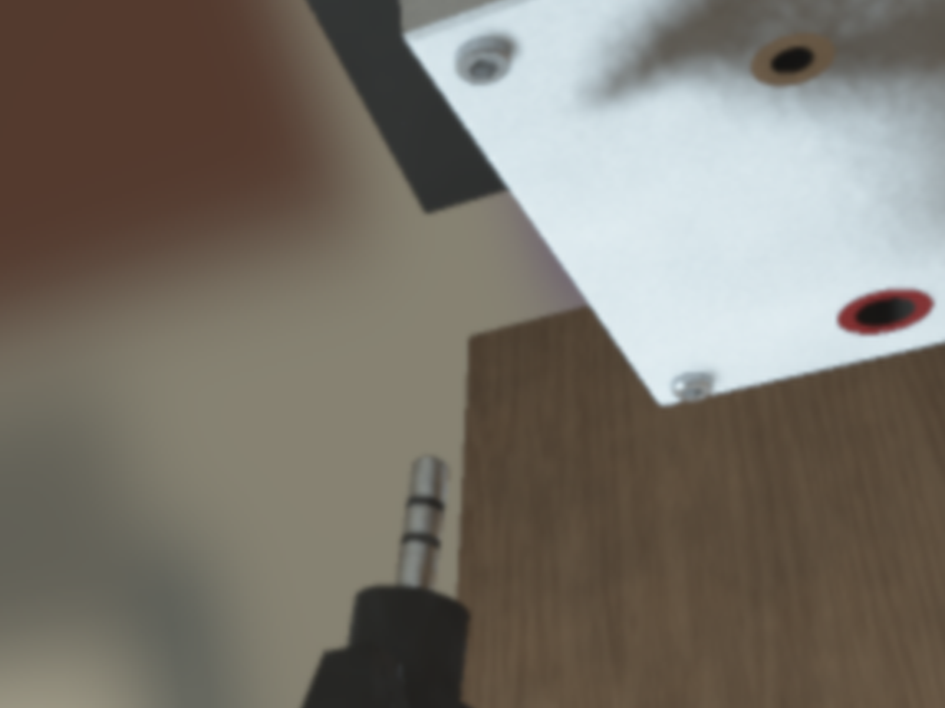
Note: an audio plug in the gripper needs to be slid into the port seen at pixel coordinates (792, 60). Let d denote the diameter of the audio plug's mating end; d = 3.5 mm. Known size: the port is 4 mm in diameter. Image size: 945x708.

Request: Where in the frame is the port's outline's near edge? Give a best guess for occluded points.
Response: (792, 46)

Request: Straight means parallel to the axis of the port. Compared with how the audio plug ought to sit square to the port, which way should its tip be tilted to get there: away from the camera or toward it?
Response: Toward it

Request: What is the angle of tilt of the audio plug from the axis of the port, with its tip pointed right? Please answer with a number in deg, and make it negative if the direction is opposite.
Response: 10

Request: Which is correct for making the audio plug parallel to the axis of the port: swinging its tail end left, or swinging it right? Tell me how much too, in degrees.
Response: right, 10°

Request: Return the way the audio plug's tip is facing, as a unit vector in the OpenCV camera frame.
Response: [0.18, -0.79, 0.58]

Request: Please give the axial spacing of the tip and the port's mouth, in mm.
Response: 31.5 mm

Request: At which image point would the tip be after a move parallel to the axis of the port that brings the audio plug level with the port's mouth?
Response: (411, 183)

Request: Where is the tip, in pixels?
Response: (431, 462)

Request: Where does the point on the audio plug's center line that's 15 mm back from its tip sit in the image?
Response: (410, 619)

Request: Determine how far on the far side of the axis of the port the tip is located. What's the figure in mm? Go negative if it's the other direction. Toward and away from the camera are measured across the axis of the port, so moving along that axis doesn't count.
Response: 9.2

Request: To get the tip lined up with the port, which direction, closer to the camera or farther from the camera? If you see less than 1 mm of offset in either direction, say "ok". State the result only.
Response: closer
